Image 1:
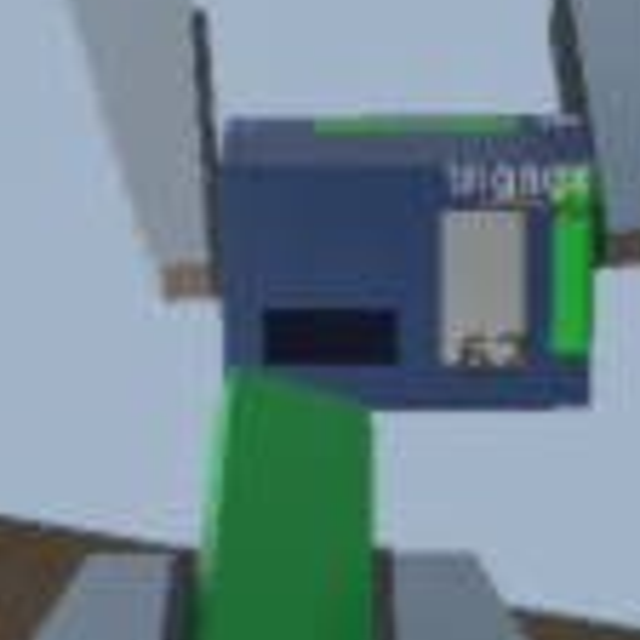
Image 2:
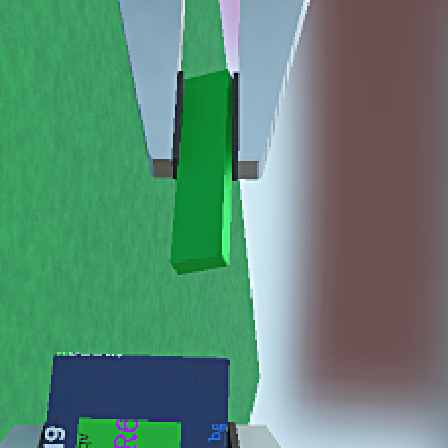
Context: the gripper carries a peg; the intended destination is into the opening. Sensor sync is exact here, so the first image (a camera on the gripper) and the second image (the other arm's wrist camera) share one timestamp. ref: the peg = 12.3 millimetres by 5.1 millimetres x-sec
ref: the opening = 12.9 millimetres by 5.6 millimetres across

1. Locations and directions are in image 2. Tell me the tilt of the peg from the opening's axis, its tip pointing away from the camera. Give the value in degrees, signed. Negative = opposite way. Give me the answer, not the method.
-6
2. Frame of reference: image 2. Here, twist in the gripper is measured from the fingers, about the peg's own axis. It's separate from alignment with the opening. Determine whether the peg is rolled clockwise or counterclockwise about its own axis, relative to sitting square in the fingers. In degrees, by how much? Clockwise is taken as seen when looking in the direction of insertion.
Clockwise, 20°
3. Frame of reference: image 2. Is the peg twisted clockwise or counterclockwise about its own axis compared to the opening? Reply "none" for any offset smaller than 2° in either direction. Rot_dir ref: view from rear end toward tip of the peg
Clockwise
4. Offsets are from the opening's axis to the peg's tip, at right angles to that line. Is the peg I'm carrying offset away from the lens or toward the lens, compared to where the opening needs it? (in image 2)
It's offset toward the lens.
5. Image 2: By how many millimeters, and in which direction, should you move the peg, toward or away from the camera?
3.3 mm away from the camera
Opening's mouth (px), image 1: [331, 336]
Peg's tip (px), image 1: [293, 409]
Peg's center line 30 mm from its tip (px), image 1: [284, 586]
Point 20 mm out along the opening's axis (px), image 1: [330, 408]
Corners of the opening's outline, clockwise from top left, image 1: [262, 309], [399, 307], [399, 364], [263, 365]
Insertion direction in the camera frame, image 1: [0.01, -0.37, 0.93]
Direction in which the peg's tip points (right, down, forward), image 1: [0.01, -0.46, 0.89]
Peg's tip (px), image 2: [199, 264]
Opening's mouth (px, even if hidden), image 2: [180, 387]
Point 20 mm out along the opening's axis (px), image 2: [184, 305]
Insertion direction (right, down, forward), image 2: [-0.06, 0.92, -0.39]
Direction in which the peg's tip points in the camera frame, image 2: [-0.07, 0.88, -0.48]
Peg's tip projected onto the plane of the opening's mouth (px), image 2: [194, 382]
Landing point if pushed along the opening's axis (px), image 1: [298, 305]
